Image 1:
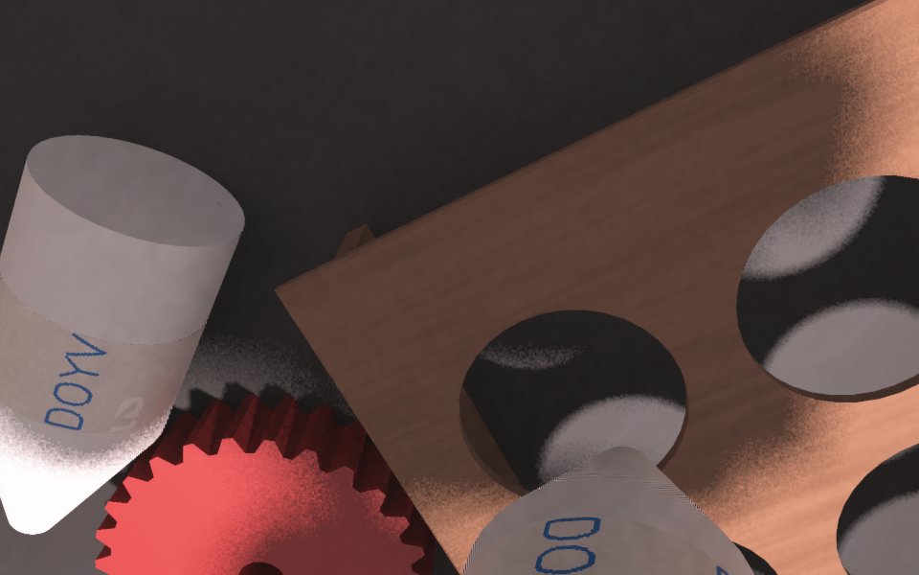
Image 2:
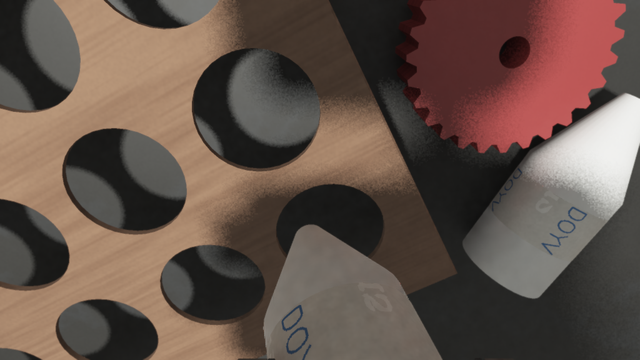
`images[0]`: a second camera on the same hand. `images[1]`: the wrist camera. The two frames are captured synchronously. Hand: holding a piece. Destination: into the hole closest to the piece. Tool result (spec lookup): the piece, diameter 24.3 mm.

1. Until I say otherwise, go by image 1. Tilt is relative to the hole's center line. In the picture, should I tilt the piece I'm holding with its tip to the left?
Yes
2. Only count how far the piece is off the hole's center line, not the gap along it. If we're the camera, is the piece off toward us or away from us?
away from us
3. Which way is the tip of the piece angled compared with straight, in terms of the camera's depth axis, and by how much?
Away from the camera, 6°
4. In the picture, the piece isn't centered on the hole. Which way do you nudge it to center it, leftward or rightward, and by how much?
Leftward, 4.4 mm
